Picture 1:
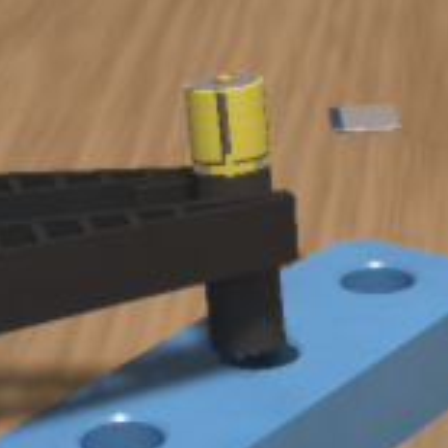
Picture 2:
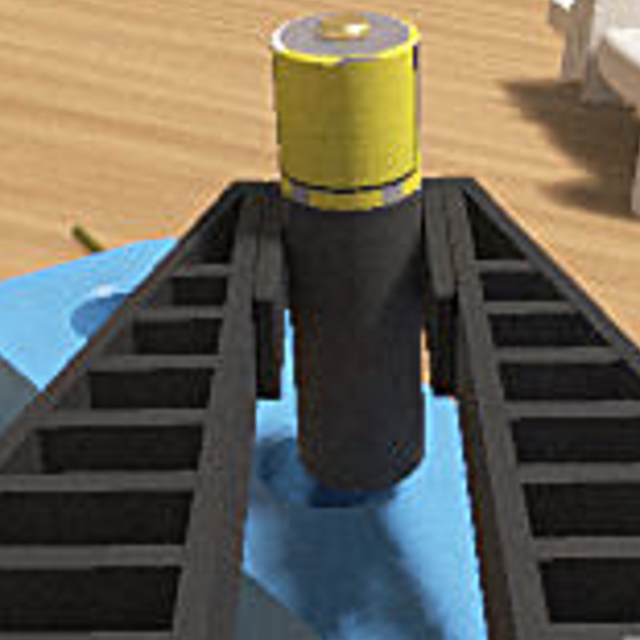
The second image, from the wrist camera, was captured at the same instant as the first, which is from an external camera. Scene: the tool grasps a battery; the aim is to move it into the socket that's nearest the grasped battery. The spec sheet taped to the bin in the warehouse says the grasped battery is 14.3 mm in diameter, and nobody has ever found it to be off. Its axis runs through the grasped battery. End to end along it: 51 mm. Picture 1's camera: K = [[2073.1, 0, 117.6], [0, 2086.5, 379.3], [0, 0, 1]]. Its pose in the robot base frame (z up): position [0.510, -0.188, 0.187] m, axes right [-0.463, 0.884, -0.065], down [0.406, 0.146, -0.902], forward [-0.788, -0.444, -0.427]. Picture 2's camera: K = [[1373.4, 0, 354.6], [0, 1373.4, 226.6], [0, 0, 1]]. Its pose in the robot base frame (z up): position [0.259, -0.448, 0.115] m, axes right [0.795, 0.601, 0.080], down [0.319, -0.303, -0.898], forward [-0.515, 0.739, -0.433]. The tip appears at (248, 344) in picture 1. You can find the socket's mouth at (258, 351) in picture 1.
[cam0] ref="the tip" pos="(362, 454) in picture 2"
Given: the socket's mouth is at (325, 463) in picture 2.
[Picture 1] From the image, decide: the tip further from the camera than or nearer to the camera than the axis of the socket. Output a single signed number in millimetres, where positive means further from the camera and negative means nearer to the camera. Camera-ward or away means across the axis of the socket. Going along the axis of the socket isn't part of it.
-4.4

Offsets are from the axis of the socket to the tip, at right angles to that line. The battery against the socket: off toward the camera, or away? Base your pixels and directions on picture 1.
toward the camera

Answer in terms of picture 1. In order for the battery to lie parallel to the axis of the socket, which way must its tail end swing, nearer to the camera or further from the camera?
Nearer

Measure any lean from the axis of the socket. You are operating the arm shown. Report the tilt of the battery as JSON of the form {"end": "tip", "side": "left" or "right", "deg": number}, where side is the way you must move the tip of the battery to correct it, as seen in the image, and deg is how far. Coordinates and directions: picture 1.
{"end": "tip", "side": "left", "deg": 3}

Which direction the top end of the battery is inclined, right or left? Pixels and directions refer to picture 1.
It is inclined to the left.
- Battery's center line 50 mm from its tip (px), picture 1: (223, 81)
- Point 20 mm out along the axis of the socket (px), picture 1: (254, 253)
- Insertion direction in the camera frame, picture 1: [0.07, 0.90, 0.43]
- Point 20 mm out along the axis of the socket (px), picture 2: (338, 312)
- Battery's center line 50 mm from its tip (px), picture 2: (344, 33)
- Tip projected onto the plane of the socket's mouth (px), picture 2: (359, 479)
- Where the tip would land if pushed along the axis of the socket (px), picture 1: (249, 361)

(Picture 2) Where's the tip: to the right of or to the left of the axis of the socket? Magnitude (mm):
Right, 4.1 mm

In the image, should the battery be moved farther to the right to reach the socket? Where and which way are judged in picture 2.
No

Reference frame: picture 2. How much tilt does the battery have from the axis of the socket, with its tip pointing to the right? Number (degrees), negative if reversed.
7

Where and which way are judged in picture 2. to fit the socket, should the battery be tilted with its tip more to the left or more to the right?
left
